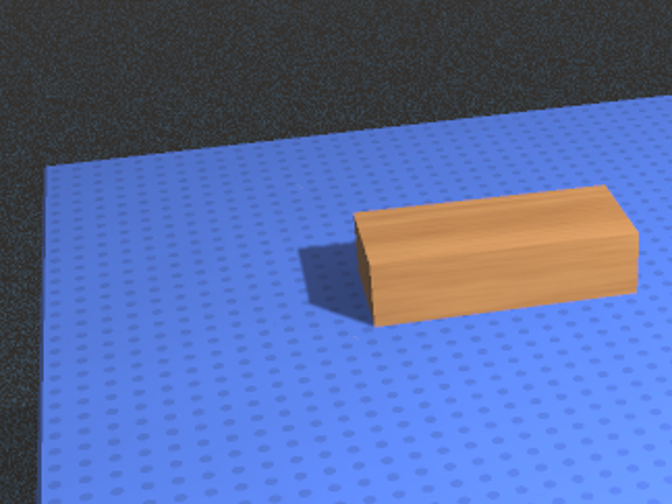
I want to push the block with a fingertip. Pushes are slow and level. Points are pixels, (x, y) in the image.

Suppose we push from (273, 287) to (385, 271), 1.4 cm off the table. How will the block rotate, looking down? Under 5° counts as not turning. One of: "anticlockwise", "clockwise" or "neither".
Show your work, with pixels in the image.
In the image, it goes mostly right.
The center of mass is at (495, 252).
The push's line passes through the center of mass.
Pushing right, through the center of mass, slides it with almost no turn.
Answer: neither
